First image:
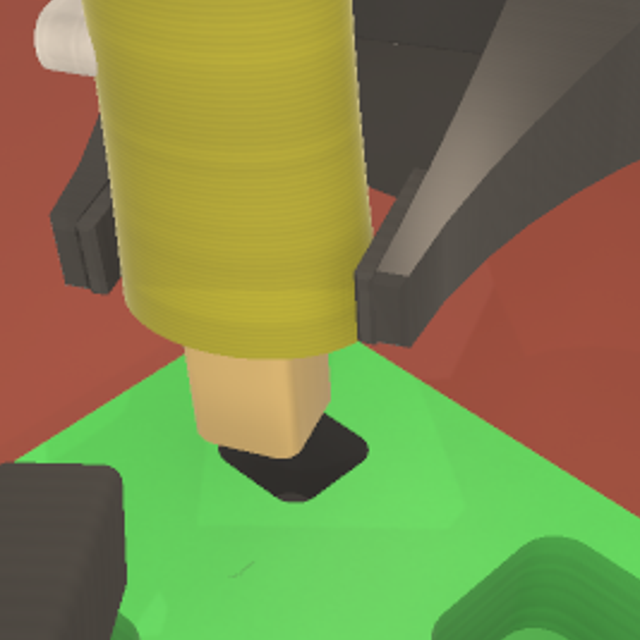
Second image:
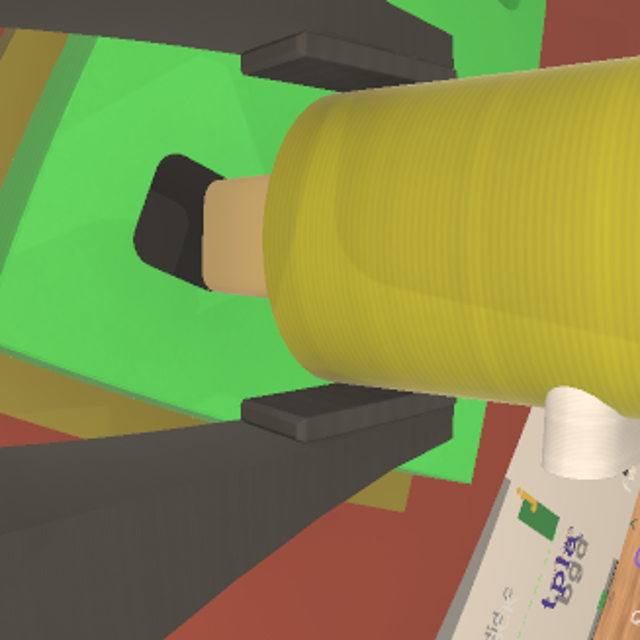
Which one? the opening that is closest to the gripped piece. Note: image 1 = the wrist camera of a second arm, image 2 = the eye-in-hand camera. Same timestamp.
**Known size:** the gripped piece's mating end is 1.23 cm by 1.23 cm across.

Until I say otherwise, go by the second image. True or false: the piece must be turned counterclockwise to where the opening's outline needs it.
False

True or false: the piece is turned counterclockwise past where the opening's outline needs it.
True

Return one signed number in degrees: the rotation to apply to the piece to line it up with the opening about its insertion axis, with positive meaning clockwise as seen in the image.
21

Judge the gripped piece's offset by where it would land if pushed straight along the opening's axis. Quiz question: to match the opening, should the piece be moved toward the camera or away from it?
Toward it

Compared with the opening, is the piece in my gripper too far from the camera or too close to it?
It's too far from the camera.

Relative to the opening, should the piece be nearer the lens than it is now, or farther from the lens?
Nearer

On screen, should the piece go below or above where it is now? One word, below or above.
above

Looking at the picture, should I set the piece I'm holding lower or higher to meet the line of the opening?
higher

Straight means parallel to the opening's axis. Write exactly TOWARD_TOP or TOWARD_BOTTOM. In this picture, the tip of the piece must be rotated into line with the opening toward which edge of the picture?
TOWARD_BOTTOM
